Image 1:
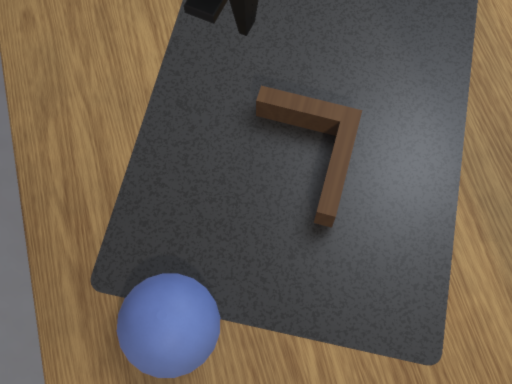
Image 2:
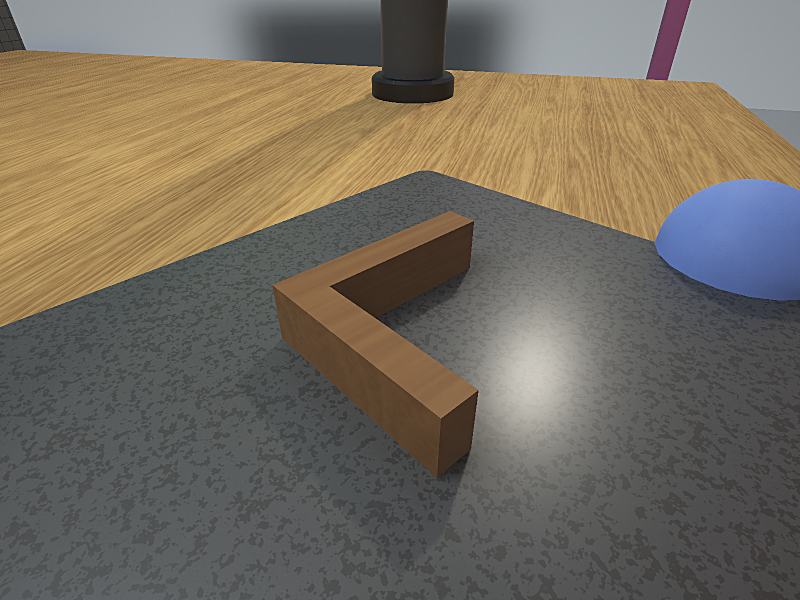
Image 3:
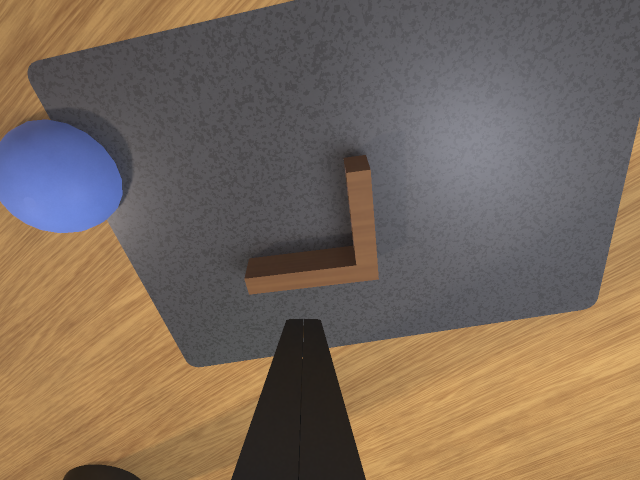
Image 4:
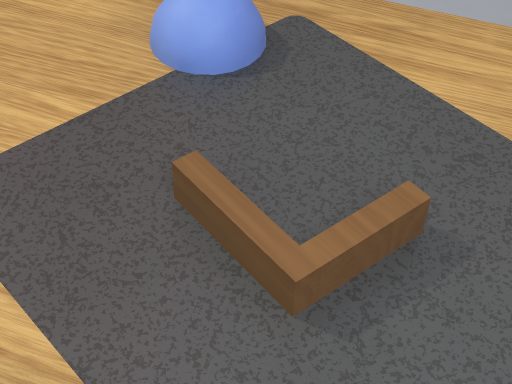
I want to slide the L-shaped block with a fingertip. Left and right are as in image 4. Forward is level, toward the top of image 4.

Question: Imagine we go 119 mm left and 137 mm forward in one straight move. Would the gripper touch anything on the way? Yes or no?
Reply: No
